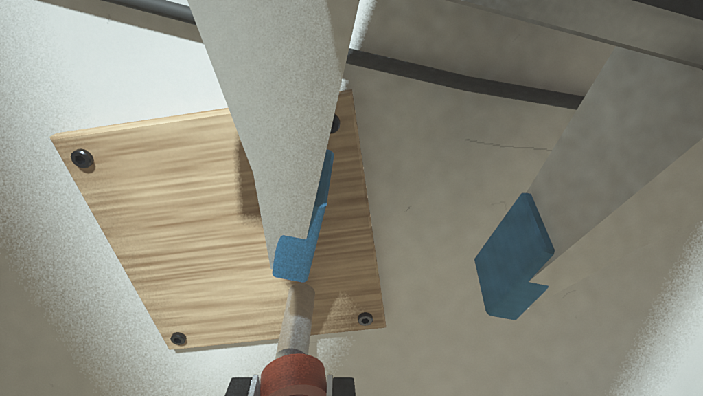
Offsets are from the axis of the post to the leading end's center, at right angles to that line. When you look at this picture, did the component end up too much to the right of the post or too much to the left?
right

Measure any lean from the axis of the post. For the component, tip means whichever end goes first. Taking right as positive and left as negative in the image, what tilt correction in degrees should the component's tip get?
11°

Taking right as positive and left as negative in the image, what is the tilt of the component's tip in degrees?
-11°

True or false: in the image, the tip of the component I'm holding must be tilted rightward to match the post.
True
